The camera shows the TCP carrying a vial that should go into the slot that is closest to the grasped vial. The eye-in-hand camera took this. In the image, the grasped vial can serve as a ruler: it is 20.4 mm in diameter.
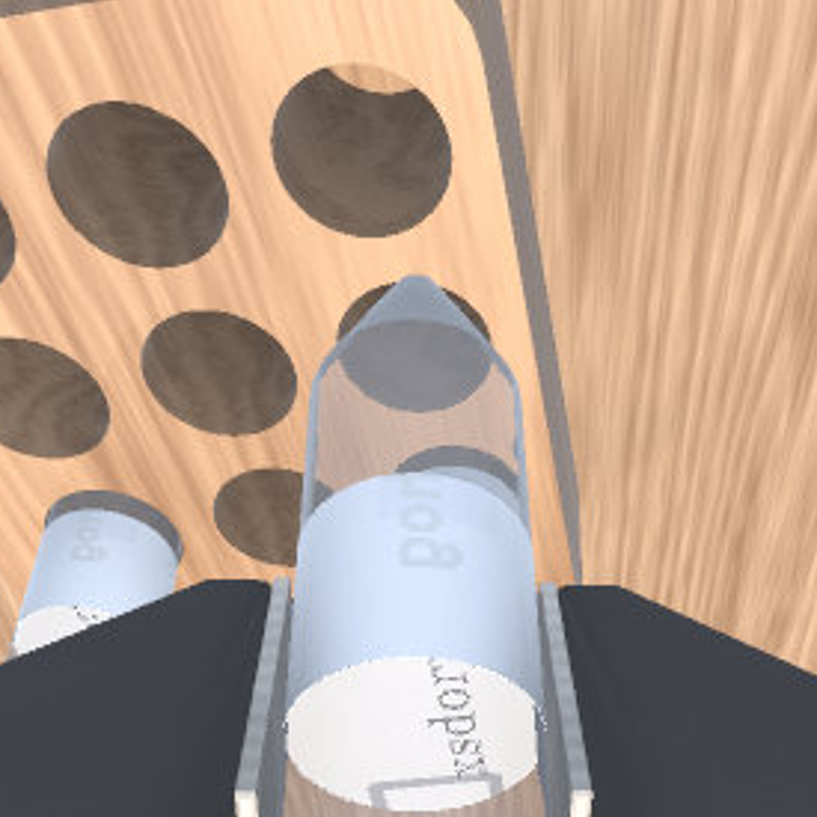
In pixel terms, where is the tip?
(416, 295)

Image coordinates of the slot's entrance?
(362, 155)

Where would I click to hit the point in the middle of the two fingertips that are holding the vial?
(416, 628)

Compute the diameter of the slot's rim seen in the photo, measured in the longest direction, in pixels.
188

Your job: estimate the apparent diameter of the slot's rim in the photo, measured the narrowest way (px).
167

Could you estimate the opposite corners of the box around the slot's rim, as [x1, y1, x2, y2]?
[271, 63, 452, 237]

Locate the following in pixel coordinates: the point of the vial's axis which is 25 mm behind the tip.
(416, 457)

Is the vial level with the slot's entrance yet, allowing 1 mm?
No

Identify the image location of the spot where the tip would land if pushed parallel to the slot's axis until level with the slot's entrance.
(426, 153)

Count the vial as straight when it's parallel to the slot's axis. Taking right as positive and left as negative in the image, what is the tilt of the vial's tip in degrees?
-2°

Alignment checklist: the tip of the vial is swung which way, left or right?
left

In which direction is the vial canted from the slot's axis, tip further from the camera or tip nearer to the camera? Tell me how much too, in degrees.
1° further

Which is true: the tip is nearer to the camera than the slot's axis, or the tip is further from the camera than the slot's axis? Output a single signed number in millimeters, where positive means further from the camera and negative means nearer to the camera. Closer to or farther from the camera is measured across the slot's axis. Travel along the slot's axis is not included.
-1.6

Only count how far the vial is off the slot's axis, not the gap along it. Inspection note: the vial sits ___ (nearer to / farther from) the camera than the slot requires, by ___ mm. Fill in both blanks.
Nearer to, 1.6 mm
